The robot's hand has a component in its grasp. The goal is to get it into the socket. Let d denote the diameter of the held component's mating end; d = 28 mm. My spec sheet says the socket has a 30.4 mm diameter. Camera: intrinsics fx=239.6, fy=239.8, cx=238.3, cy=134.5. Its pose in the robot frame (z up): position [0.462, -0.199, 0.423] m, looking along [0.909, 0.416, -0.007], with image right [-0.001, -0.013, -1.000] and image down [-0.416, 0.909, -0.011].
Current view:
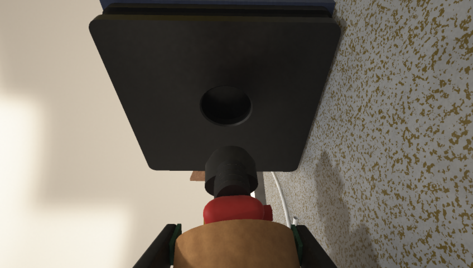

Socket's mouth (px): [226, 107]
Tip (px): [229, 157]
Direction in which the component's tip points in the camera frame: [-0.07, -0.76, 0.65]
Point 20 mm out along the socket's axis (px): [224, 131]

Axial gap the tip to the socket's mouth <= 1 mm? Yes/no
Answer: No
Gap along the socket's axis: 2.68 cm
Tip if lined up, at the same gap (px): [224, 140]
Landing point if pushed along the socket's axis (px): [231, 124]

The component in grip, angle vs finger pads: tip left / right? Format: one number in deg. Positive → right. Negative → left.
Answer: -4.5

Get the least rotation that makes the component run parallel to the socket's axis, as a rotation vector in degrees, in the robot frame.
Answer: [2, 4, 3]

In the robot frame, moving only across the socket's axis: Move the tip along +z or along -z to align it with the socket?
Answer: +z

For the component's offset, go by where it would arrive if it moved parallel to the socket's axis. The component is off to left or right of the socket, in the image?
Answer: Right

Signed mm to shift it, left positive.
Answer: 3.5 mm

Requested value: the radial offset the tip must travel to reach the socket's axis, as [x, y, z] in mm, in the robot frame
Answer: [-5.3, -13.3, 2.8]

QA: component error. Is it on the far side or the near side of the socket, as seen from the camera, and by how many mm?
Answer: Far side, 14.2 mm

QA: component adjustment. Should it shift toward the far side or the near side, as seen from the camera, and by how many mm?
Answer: Near side, 14.2 mm

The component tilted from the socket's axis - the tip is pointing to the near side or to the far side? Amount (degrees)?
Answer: 2.5° to the near side

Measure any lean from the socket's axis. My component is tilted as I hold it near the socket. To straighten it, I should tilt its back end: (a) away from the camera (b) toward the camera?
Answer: b

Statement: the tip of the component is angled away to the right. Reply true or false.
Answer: false

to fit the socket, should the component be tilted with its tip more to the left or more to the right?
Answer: right
